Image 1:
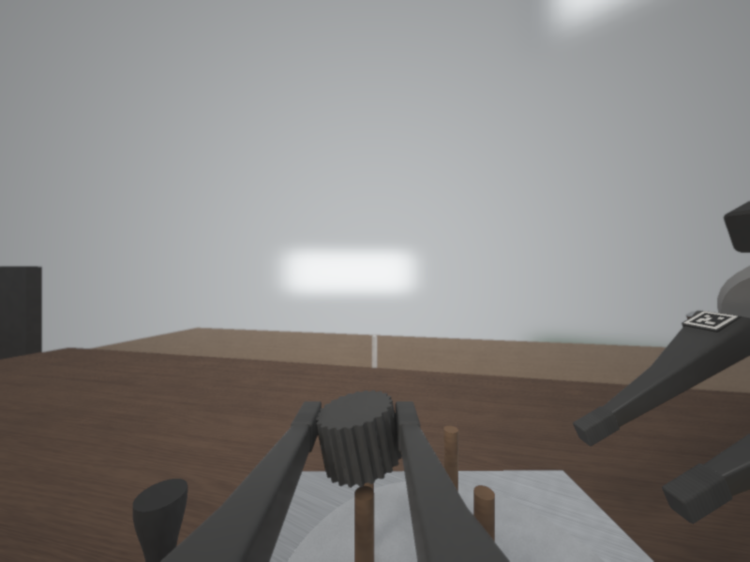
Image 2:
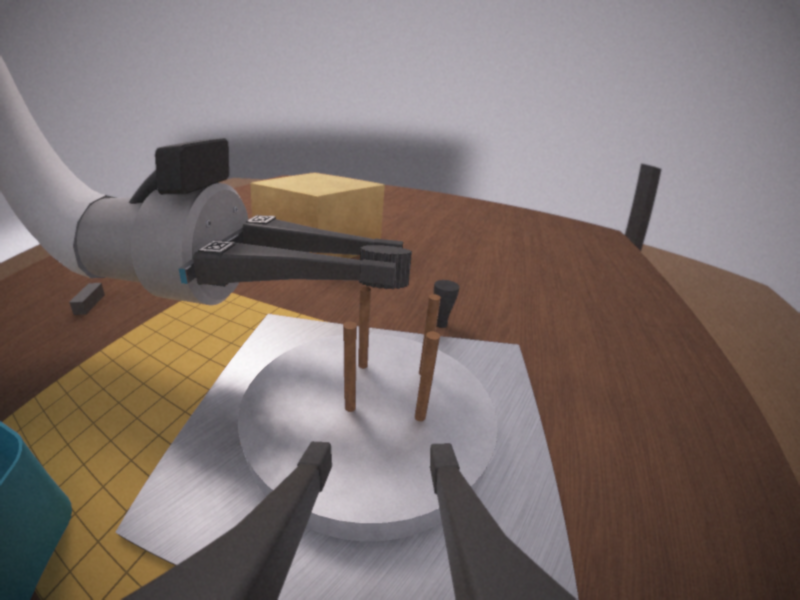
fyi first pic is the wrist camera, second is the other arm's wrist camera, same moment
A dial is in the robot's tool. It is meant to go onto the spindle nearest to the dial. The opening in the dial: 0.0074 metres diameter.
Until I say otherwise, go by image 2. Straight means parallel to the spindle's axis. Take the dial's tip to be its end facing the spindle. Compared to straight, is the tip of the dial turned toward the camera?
Yes

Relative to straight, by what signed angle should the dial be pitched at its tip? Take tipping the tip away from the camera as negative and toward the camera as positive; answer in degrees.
-11°

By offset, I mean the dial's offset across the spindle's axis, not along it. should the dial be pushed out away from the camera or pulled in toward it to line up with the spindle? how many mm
pushed out away from the camera, 1 mm

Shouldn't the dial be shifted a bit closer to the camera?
No

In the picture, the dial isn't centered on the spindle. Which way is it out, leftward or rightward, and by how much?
Rightward, 11 mm

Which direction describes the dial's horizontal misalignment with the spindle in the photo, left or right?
Right
